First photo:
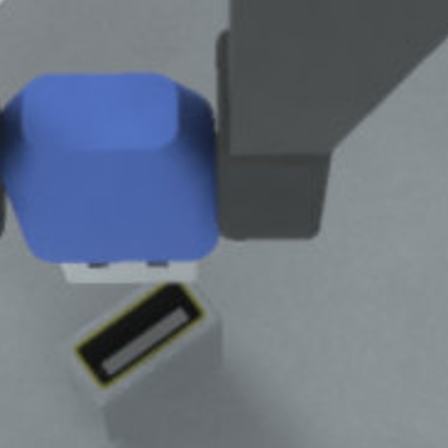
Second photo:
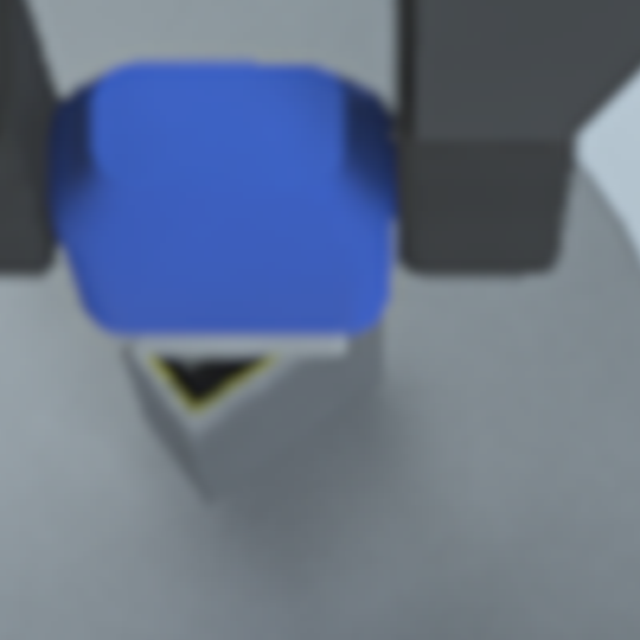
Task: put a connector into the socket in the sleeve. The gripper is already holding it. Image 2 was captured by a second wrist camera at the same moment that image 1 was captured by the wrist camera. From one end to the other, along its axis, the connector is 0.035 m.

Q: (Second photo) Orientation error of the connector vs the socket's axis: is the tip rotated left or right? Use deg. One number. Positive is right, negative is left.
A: -1
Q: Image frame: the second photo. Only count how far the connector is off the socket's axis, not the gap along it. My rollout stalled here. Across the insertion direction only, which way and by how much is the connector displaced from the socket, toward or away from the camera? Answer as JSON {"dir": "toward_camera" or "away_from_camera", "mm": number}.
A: {"dir": "toward_camera", "mm": 3.4}
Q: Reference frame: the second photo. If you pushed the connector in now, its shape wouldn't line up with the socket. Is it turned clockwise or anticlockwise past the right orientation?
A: It's turned clockwise past it.
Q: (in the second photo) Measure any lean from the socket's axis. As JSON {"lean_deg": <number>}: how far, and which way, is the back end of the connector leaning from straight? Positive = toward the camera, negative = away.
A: {"lean_deg": 2}
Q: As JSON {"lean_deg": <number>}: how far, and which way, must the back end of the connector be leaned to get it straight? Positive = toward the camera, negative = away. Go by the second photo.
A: {"lean_deg": -2}
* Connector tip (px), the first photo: [132, 260]
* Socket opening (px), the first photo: [139, 332]
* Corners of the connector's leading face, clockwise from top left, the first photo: [68, 237], [197, 236], [197, 282], [67, 284]
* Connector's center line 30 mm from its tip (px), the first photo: [105, 137]
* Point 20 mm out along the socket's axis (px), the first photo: [129, 275]
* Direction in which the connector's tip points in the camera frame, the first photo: [0.01, 0.25, 0.97]
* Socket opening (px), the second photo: [251, 324]
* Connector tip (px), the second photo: [241, 317]
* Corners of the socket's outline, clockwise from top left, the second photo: [149, 351], [308, 239], [353, 297], [194, 410]
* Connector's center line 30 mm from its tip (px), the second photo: [222, 157]
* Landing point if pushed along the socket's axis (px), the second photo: [253, 377]
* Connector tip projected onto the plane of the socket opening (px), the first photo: [138, 298]
